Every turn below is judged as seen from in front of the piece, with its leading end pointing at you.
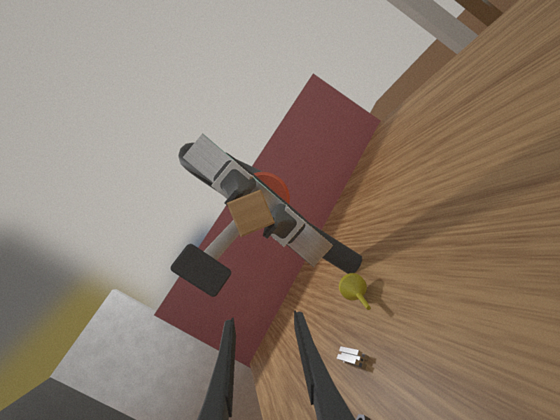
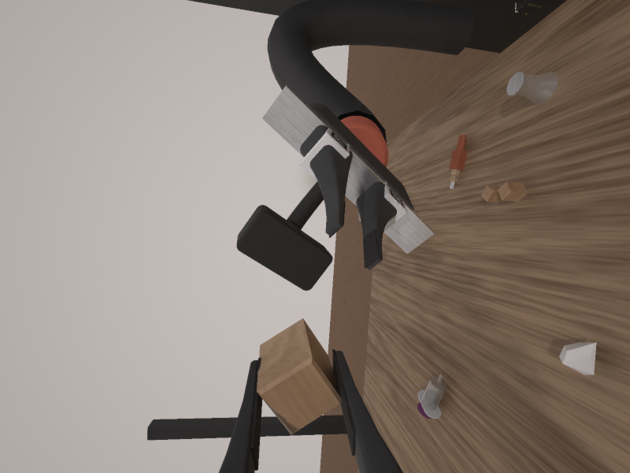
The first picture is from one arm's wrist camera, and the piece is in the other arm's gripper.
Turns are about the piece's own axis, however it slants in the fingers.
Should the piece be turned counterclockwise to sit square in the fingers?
yes
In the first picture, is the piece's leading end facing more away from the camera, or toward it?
toward
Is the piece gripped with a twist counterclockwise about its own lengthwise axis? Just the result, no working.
no
